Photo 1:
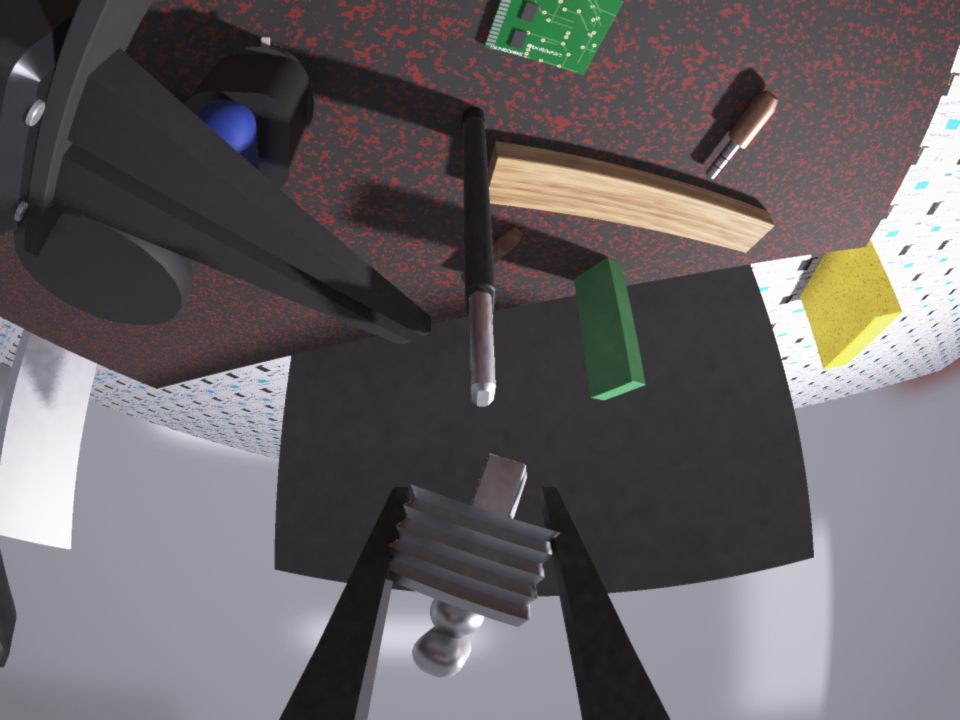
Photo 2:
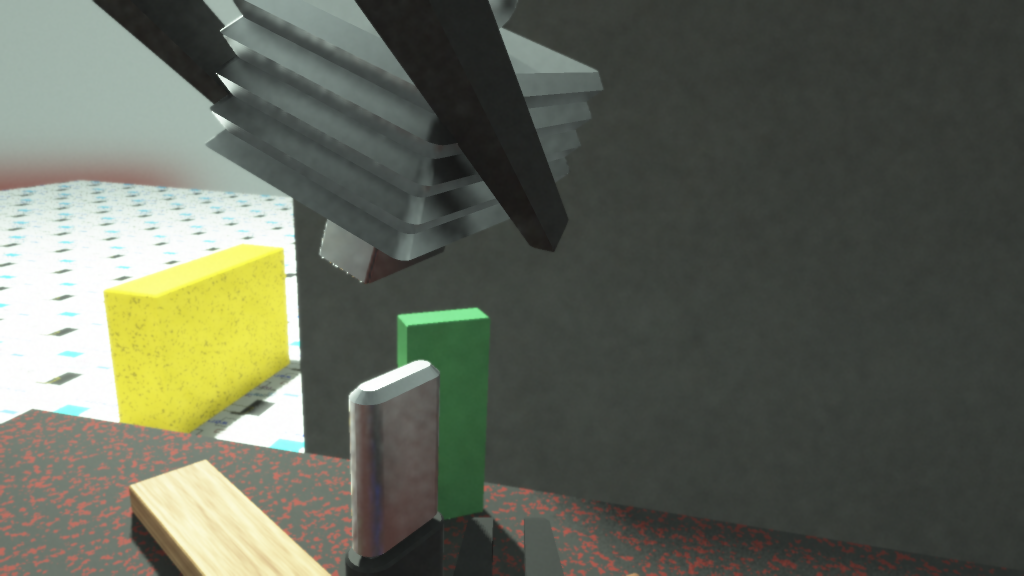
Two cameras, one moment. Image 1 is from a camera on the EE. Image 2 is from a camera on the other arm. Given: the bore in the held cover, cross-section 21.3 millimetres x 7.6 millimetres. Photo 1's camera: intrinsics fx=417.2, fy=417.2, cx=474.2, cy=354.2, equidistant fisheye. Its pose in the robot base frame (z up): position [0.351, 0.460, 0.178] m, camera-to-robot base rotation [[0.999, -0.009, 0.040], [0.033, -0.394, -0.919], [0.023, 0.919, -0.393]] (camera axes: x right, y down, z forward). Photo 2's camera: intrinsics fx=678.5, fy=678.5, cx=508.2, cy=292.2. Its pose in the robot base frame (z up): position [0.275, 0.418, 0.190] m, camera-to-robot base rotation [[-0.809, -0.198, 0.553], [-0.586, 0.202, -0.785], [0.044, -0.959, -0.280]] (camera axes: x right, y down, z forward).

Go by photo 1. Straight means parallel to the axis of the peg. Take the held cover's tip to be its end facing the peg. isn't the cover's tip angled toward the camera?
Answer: no
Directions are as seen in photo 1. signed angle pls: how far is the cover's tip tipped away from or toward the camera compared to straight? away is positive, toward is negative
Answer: +2°
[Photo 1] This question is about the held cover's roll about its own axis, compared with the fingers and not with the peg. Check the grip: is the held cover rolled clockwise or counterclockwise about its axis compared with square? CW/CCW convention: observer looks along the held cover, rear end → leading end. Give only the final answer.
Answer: counterclockwise
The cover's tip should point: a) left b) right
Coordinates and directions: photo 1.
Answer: a
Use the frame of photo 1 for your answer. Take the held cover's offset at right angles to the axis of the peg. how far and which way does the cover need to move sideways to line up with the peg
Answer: 7.4 mm left
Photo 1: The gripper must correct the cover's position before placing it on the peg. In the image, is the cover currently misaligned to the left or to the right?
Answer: To the right
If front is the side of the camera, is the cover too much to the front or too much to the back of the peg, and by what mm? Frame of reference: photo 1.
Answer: Too much to the back, 5.7 mm.
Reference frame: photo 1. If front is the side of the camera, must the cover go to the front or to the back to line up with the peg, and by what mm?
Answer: To the front, 5.7 mm.
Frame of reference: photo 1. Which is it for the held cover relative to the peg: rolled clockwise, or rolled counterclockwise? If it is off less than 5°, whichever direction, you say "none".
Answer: counterclockwise
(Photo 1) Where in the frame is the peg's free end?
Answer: (483, 398)
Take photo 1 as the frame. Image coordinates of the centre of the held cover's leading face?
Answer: (509, 466)
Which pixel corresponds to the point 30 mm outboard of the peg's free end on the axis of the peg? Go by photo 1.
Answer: (485, 494)
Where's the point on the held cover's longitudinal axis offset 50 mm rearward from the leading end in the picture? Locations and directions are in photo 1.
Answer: (456, 614)
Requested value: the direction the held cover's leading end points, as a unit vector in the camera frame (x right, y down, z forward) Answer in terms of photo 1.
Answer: [0.33, -0.87, 0.38]
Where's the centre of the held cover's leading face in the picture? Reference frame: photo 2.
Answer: (385, 253)
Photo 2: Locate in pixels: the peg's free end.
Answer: (396, 374)
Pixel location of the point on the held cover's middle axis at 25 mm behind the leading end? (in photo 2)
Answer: (420, 130)
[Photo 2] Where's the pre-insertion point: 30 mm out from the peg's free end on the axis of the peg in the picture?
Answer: (396, 215)
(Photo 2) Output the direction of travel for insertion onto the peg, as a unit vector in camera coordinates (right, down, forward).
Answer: [-0.04, 0.96, 0.28]
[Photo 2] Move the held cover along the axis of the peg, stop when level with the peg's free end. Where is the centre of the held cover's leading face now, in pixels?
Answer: (386, 356)
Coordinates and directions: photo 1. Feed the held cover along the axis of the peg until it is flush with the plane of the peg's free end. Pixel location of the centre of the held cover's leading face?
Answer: (506, 403)
